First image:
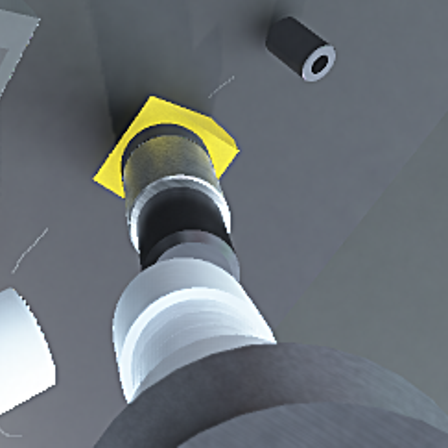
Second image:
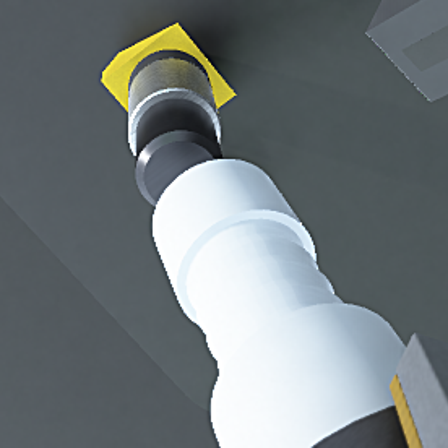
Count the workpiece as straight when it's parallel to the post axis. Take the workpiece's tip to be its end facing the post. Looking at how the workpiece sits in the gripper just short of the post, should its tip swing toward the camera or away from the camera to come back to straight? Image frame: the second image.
Its tip should swing 7.5° away from the camera.
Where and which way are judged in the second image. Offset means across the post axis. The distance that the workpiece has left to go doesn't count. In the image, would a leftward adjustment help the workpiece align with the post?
Yes
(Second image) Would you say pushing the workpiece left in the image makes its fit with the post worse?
No
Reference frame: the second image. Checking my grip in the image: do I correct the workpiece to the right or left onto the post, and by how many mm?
Left, 6.6 mm
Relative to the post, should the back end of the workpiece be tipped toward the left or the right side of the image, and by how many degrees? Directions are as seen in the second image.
Toward the left side, 10.3 degrees
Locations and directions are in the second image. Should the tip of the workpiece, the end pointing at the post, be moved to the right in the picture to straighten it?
Yes
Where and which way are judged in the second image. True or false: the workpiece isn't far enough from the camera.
True
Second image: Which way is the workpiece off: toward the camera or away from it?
Toward the camera, 2.2 mm.
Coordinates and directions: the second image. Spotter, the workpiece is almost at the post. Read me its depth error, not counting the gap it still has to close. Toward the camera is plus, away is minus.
+2.2 mm
